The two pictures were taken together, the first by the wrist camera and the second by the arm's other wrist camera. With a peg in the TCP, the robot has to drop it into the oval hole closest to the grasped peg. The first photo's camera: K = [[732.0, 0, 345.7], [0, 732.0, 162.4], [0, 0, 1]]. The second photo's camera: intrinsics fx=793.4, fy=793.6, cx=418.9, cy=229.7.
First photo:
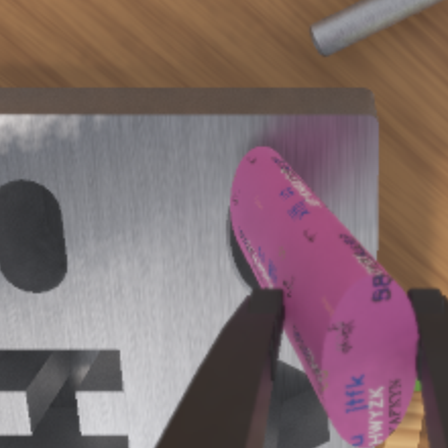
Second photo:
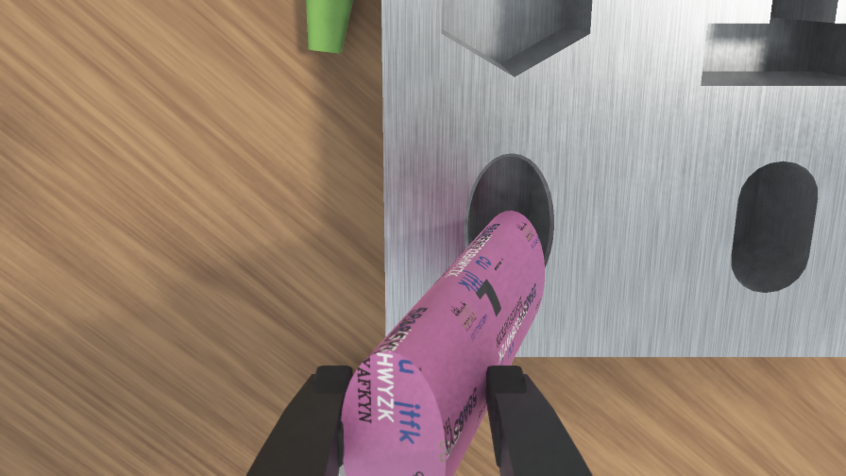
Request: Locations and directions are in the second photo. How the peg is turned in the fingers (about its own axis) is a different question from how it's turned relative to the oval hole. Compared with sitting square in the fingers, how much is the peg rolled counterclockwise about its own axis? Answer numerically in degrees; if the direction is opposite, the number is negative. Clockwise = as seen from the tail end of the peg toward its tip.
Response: 0

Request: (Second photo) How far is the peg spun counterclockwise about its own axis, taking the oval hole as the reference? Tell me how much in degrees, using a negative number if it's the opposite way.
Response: 0

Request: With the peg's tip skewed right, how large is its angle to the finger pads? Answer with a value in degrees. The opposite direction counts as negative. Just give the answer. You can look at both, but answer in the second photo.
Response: 19

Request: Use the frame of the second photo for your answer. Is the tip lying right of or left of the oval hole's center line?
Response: Left

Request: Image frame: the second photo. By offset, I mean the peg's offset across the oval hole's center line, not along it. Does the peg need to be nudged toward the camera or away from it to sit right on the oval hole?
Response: Toward it

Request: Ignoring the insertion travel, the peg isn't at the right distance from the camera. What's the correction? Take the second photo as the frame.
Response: Bring it closer to the camera.
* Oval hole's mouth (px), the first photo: [265, 237]
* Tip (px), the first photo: [262, 205]
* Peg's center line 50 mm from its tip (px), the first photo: [312, 278]
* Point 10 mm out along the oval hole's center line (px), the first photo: [262, 251]
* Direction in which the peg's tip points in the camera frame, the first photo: [-0.33, -0.28, 0.90]
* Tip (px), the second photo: [509, 275]
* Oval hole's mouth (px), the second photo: [509, 228]
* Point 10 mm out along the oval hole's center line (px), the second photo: [513, 240]
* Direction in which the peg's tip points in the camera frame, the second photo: [0.33, -0.28, 0.90]
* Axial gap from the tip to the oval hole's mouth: 3.9 mm
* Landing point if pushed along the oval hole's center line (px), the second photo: [508, 270]
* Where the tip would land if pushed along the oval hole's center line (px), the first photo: [264, 200]
